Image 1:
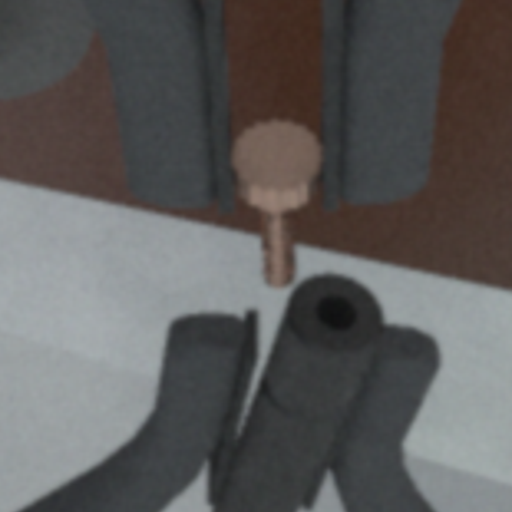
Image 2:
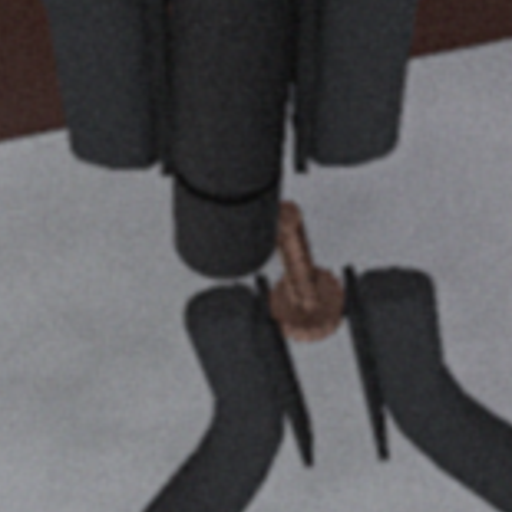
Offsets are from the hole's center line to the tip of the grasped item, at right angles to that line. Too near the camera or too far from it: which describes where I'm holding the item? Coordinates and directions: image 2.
Too far from it.
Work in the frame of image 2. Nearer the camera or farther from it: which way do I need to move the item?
Nearer the camera.
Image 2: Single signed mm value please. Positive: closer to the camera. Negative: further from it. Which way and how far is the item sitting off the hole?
-3
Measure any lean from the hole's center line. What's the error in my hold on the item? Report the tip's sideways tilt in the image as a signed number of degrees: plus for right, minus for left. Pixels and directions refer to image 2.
-11°
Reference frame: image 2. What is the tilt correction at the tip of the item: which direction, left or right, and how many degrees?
Right, 11°
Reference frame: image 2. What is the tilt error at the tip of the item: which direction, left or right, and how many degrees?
Left, 11°
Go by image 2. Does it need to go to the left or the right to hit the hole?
left
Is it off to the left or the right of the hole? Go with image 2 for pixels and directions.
right
